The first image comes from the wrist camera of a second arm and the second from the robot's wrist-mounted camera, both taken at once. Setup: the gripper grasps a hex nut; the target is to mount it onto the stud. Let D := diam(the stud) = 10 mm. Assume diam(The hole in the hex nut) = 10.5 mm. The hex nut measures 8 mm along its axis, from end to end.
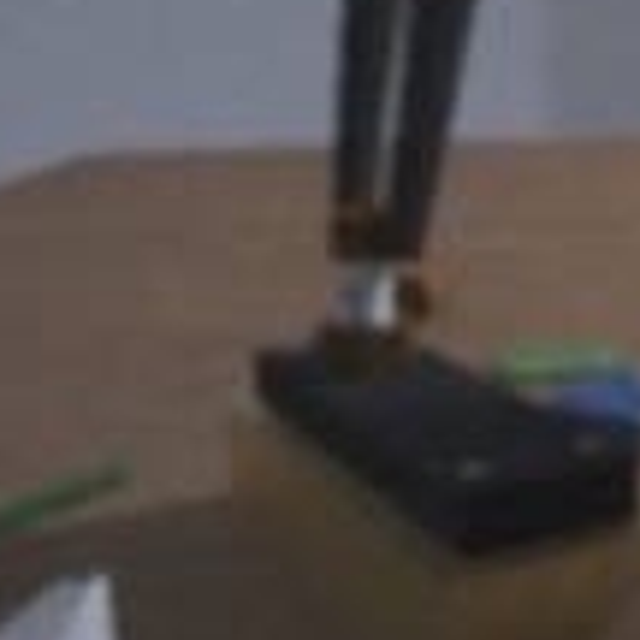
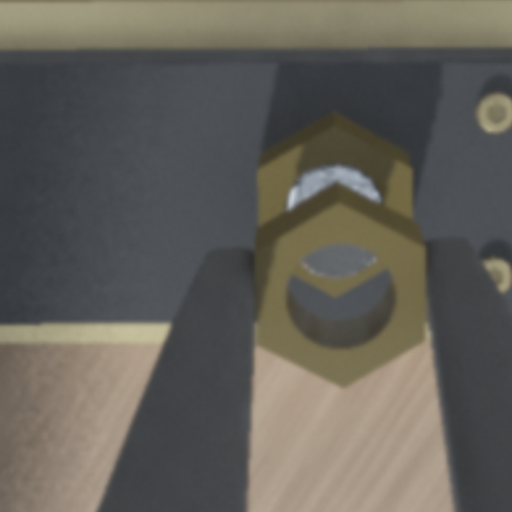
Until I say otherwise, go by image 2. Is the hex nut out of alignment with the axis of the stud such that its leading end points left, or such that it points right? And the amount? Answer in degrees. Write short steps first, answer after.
Leading end at (338, 269)
10 mm back along its center line: (341, 302)
If it were straight, that would be at (340, 298)
The difference has a component of 1.1 px right
At about 10.71 px/mm, that's 1.1 / 10.71 = 0.1 mm
Its rear end leans asin(0.1 / 10) = 1° that way, so its leading end points left
Answer: left, 1°
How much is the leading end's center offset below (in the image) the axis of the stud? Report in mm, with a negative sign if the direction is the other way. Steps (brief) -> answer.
Leading end at (338, 269), stud at (336, 232)
Gap along the axis ≈ 2.8 mm
Pushed straight on, it lands at (338, 262)
Its miss has a component of 30.2 px down in the image
Scale that way ≈ 9.67 px/mm
Offset = 30.2 / 9.67 = 3.1 mm
Answer: 3.1
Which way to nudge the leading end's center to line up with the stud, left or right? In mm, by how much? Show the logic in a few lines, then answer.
Leading end at (338, 269), stud at (336, 232)
Gap along the axis ≈ 2.8 mm
Pushed straight on, it lands at (338, 262)
Its miss has a component of 2.1 px right
Scale that way ≈ 9.99 px/mm
Offset = 2.1 / 9.99 = 0.2 mm
Answer: left, 0.2 mm
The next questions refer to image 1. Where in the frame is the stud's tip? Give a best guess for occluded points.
(362, 274)
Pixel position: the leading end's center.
(377, 256)
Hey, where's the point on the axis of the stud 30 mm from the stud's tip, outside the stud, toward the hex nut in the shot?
(353, 107)
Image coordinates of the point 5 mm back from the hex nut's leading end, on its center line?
(376, 229)
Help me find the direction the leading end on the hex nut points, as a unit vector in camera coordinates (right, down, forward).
[0.02, 0.98, 0.20]
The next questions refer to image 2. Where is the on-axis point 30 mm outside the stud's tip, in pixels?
(341, 320)
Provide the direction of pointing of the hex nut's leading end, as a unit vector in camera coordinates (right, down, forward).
[-0.02, -0.26, 0.96]
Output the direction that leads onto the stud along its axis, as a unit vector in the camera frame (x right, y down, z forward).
[-0.01, -0.22, 0.97]
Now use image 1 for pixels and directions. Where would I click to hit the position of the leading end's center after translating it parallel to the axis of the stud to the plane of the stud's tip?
(378, 271)
